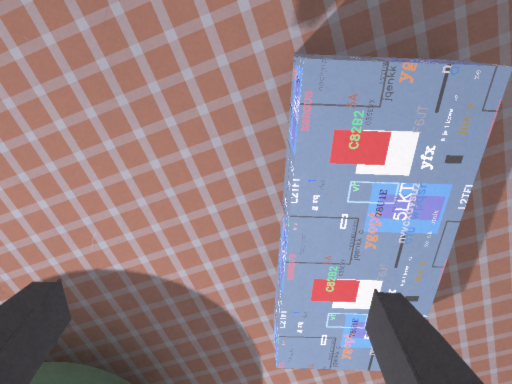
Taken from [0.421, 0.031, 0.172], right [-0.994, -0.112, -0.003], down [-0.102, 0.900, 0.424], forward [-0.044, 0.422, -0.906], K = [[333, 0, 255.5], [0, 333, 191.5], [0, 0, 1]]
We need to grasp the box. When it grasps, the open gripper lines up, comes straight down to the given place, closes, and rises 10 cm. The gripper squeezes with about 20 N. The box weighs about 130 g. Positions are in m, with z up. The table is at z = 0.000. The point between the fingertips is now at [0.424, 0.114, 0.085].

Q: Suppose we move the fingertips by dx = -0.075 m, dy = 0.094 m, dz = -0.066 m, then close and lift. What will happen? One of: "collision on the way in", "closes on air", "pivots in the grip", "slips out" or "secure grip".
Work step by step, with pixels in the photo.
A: Open fingertips: [255, 347] and [413, 352]
Their height above the table: 0.019 m
Way in: clear.
The fingers overlap it by 0.018 m from their tips.
Width at the pads: 0.078 m
Once gripped, the pads press on it head-on.
Weight: about 130 g
Center of mass: [358, 230], 0.085 m horizontally from the middle of where it's gripped
The pads can hold that.
Answer: secure grip
